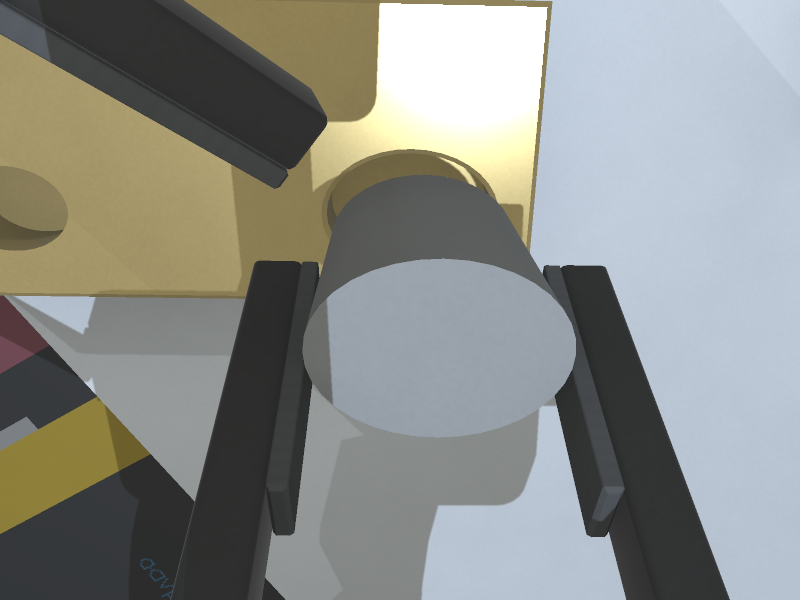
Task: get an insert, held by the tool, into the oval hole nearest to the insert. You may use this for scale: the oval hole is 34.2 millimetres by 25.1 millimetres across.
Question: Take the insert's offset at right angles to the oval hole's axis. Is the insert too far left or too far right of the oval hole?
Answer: right

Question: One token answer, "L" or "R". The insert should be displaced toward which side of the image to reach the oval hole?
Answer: L
